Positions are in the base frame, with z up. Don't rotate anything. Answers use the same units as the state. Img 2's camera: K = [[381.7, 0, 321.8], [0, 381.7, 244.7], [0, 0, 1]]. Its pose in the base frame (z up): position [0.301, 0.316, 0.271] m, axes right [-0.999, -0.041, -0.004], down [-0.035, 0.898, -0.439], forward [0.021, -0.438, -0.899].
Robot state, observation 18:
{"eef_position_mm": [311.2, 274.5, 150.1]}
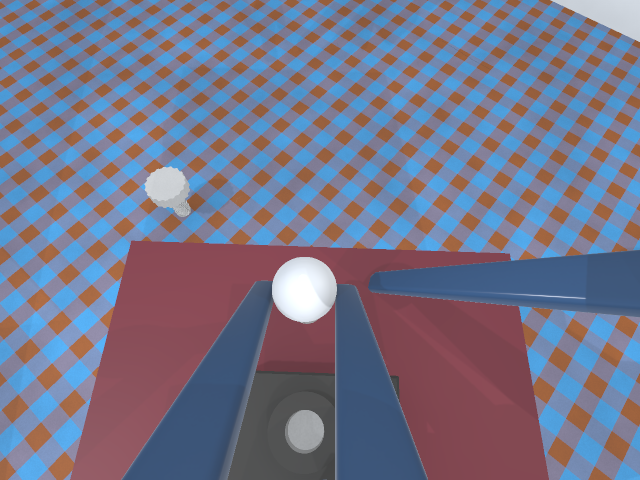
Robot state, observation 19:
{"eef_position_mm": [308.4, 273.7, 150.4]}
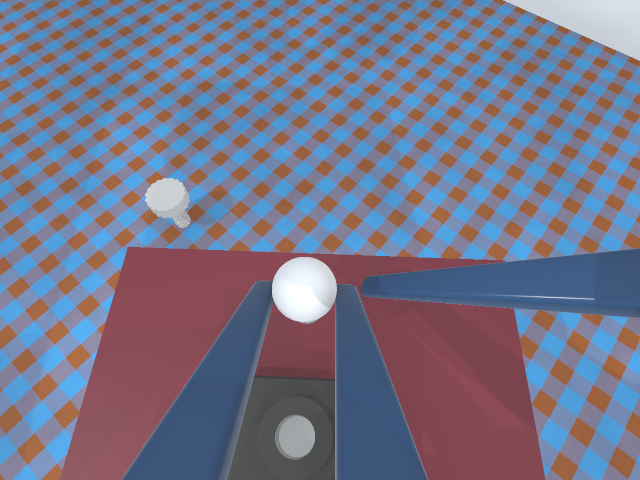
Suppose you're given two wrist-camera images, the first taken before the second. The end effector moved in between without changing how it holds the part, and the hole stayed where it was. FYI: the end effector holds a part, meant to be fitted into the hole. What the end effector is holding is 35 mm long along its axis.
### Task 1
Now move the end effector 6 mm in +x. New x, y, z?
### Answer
[314.4, 273.7, 150.4]
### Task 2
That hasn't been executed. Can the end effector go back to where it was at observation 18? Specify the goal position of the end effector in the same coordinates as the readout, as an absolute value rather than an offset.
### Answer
[311.2, 274.5, 150.1]
